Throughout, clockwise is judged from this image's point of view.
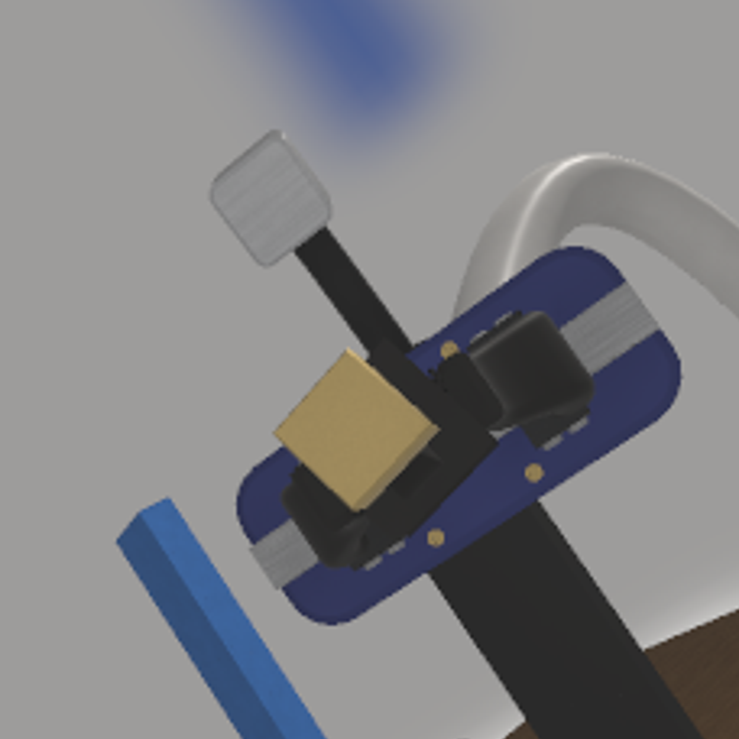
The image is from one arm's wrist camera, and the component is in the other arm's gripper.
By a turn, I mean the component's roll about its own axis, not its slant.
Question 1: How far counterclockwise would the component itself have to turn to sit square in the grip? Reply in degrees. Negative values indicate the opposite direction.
-13
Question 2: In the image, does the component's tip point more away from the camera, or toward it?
Toward
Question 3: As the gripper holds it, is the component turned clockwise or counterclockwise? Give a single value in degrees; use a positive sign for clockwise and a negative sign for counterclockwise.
-13
